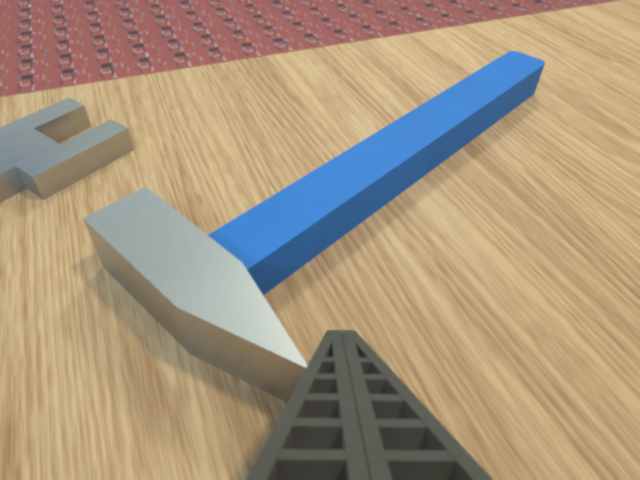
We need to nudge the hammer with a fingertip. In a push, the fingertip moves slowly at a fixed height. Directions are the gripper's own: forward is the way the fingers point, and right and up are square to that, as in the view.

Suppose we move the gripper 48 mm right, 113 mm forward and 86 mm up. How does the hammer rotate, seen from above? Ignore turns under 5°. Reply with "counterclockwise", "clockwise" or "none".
counterclockwise

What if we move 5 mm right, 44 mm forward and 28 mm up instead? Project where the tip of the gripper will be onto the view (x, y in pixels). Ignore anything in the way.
(348, 234)

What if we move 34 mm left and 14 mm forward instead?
(237, 325)
